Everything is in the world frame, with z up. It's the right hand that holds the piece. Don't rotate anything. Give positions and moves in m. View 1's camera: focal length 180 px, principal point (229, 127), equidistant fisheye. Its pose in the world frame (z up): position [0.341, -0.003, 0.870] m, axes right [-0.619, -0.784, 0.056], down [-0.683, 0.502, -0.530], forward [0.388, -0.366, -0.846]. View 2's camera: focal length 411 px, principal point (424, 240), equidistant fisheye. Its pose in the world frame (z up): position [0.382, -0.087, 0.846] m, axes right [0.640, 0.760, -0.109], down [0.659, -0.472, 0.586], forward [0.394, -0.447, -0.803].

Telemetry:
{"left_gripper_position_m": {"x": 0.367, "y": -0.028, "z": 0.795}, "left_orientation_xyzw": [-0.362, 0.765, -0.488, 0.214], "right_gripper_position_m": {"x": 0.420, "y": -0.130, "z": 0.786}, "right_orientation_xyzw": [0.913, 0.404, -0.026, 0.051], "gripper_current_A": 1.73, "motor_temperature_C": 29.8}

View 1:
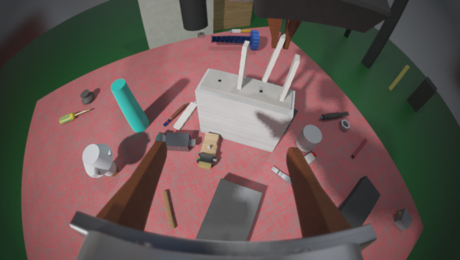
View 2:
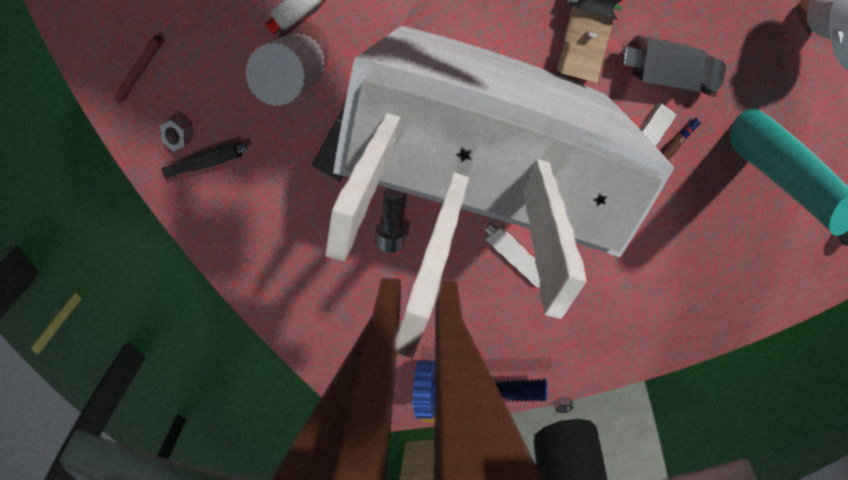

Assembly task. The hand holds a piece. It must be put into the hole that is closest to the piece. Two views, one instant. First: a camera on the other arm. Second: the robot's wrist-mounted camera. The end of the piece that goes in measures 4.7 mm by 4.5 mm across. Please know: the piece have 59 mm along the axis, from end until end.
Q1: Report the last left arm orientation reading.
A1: [-0.362, 0.765, -0.488, 0.214]
